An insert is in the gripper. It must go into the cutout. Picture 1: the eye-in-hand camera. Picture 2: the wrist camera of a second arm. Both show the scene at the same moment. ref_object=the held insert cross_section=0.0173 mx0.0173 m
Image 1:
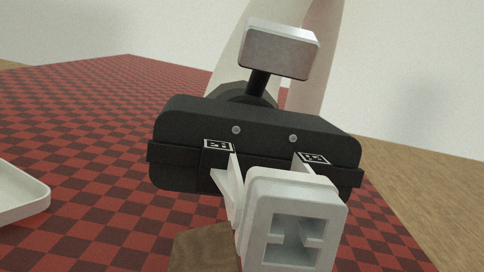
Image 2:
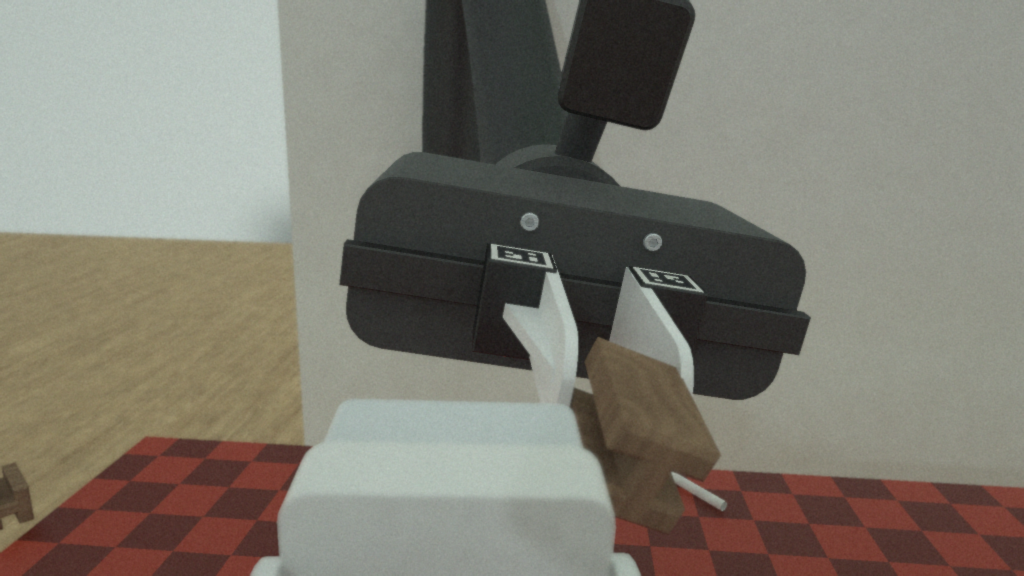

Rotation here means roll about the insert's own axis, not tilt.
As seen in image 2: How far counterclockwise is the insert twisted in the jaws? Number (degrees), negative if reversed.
-13.6
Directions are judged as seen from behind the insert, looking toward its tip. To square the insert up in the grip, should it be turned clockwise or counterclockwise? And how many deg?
Clockwise, 13.6°
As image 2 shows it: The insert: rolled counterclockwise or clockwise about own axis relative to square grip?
Clockwise
